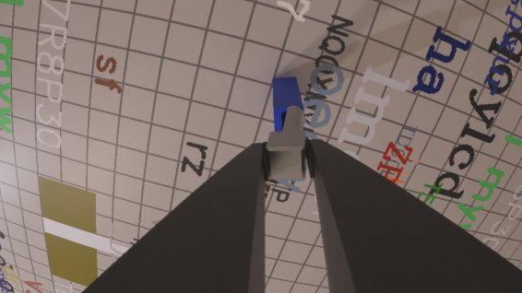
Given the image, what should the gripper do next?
Swing the gripped insert's rear end 7.1 degrees to the right, pivoting on its tip. Shift the gripped insert 2.4 mm to the left and 2.9 mm further from the camera. Then slide it straight in.
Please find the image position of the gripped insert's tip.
[293, 115]
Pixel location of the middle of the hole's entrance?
[288, 121]
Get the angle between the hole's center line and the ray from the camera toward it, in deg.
23.3
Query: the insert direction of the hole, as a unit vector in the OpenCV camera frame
[0.02, -0.48, 0.88]
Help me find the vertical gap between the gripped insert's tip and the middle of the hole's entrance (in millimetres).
0.5
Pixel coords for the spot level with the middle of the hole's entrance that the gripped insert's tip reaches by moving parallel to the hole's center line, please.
[293, 114]
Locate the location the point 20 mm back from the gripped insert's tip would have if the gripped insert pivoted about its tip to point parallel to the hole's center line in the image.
[297, 135]
